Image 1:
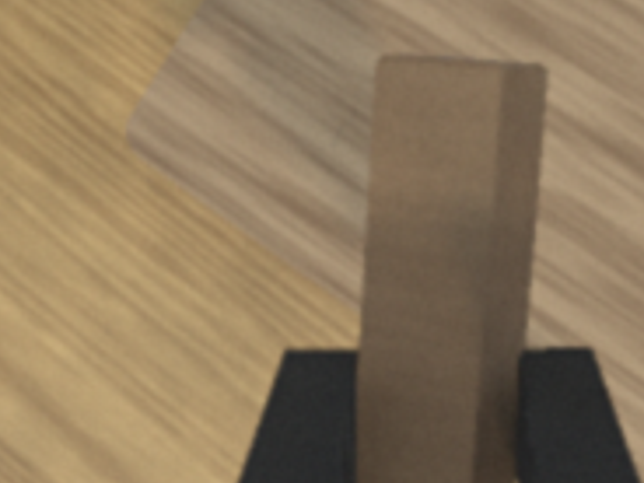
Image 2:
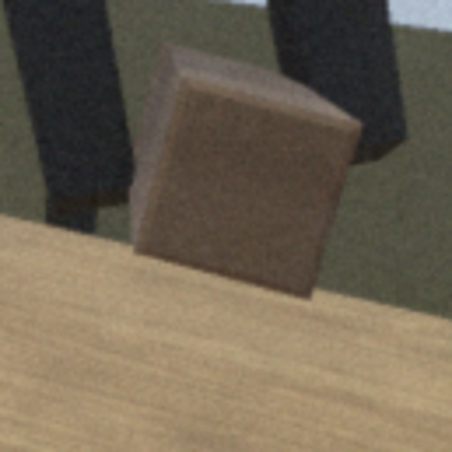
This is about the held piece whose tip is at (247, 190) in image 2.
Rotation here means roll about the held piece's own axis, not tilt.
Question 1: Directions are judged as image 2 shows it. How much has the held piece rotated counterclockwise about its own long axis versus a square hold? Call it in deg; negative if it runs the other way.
-25
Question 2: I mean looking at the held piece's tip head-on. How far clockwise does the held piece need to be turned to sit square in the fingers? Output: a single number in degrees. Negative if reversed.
-25
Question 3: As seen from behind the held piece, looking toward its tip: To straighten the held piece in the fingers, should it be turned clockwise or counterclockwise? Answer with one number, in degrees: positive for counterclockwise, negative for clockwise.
-25
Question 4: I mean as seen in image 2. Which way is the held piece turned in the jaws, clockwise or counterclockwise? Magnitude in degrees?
Clockwise, 25 degrees
